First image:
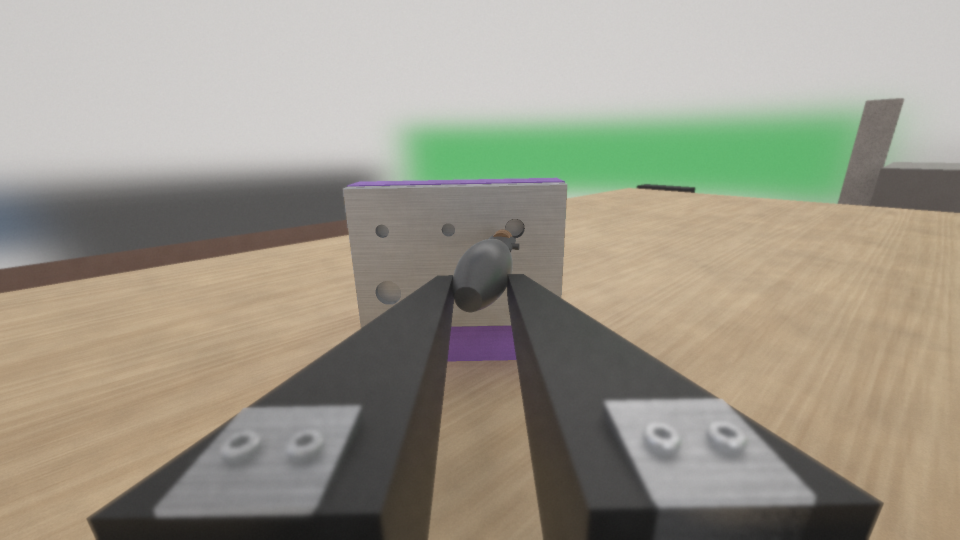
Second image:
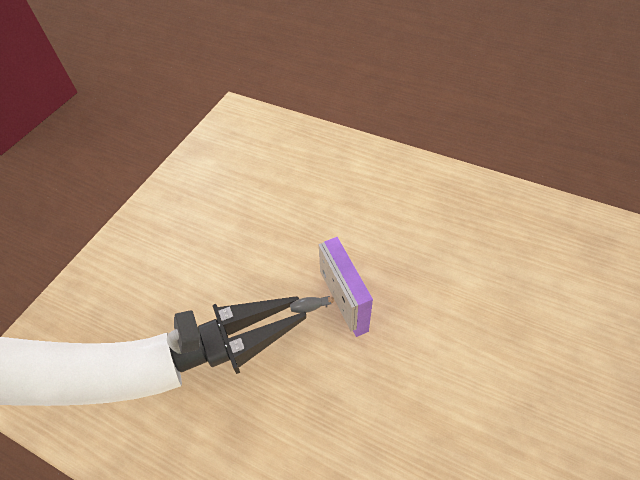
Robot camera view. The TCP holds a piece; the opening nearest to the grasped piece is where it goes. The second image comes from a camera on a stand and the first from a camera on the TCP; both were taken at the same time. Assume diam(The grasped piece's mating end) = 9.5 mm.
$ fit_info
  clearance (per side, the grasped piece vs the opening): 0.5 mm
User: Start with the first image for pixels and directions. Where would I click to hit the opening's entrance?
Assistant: (514, 228)

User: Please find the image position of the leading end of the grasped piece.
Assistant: (504, 236)

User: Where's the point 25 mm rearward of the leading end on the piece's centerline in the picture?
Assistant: (493, 255)

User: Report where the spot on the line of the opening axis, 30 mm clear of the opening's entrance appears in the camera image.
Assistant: (520, 242)

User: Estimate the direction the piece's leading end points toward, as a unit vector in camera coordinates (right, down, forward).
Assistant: [0.26, -0.43, 0.86]

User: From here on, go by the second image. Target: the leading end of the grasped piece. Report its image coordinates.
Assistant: (334, 299)

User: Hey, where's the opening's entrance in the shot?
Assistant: (343, 299)

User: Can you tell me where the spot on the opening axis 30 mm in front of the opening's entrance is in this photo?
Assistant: (324, 307)

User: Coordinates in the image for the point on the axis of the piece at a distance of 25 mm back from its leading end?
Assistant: (317, 302)

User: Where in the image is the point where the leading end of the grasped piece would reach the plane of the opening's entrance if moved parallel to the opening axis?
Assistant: (341, 296)

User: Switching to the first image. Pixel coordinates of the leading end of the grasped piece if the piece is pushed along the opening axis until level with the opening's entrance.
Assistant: (503, 230)

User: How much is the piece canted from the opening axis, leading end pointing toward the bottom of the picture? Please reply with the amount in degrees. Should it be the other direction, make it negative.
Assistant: -8.0

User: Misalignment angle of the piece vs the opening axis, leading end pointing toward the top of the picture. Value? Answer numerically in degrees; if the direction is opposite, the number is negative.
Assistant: 8.0

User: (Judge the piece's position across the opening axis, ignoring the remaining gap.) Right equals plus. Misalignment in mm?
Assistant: -6.3 mm

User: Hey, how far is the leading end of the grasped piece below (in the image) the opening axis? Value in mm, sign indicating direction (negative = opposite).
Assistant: 1.2

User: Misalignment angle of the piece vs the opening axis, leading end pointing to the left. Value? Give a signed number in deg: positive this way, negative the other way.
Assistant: -15.4

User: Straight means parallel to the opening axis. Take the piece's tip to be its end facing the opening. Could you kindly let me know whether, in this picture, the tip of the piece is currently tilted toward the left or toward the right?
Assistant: The tip is tilted toward the right.
